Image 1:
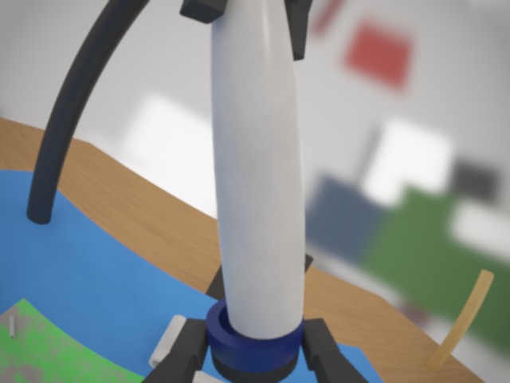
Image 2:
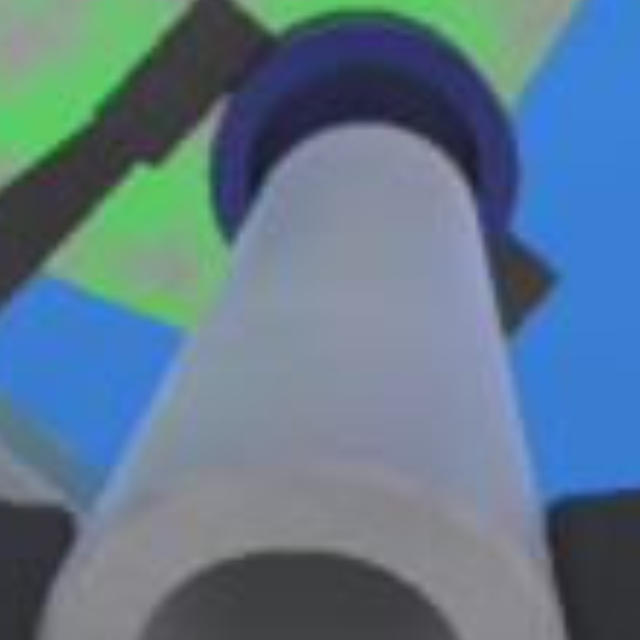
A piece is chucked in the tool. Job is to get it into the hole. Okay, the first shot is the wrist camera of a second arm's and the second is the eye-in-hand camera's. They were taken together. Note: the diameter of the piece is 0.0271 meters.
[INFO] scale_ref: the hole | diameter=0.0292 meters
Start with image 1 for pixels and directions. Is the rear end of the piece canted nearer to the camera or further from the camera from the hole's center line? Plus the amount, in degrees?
1° nearer
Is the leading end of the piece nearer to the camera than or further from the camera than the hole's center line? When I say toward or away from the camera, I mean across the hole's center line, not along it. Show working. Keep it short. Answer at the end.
Tip at x=265, y=314, hole at x=254, y=316
Gap along the axis ≈ 4.5 mm
Pushed straight in, it lands at x=265, y=323
Its miss has a component of 6.6 px nearer to the camera
Scale that way ≈ 1.52 px/mm
Offset = 6.6 / 1.52 = 4.3 mm
Answer: nearer
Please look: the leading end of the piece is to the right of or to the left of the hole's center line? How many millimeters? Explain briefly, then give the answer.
Tip at x=265, y=314, hole at x=254, y=316
Gap along the axis ≈ 4.5 mm
Pushed straight in, it lands at x=265, y=323
Its miss has a component of 10.6 px to the right
Scale that way ≈ 2.58 px/mm
Offset = 10.6 / 2.58 = 4.1 mm
Answer: 4.1 mm right
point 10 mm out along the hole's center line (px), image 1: x=254, y=296
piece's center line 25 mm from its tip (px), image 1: x=262, y=254
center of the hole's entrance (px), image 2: x=364, y=177
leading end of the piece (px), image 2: x=365, y=231
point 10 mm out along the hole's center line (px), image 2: x=366, y=193
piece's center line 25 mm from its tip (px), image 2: x=358, y=279
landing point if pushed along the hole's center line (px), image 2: x=364, y=222
